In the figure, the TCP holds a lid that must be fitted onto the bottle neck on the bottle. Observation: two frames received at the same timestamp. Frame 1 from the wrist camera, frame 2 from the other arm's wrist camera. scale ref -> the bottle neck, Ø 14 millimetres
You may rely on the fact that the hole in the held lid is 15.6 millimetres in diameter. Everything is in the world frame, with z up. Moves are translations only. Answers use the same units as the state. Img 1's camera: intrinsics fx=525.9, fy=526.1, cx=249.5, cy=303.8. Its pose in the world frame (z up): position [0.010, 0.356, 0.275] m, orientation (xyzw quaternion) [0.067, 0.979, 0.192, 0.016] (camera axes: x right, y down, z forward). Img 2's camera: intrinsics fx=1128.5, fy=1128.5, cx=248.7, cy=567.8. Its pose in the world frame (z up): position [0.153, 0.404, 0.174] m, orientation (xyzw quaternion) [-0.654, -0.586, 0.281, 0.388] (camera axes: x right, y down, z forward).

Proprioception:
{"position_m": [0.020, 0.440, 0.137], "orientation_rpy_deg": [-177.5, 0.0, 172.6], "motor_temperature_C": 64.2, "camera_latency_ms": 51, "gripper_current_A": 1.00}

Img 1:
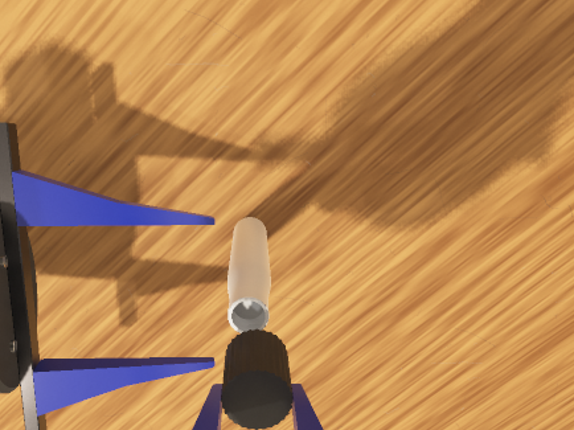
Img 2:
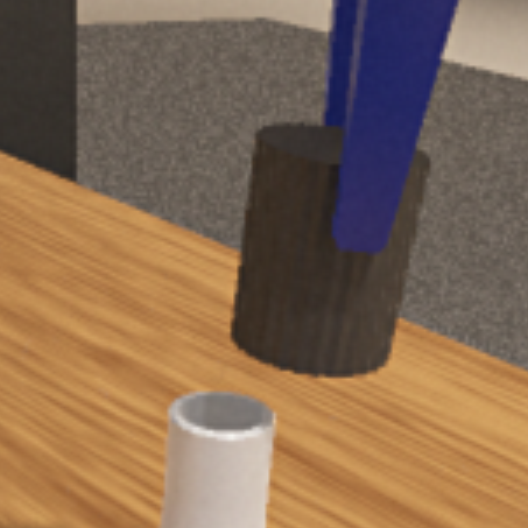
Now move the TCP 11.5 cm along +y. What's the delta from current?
[0.000, 0.115, 0.000]
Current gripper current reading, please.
1.00 A
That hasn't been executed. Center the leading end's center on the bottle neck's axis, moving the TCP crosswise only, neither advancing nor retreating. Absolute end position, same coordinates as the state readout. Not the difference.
[0.021, 0.429, 0.137]
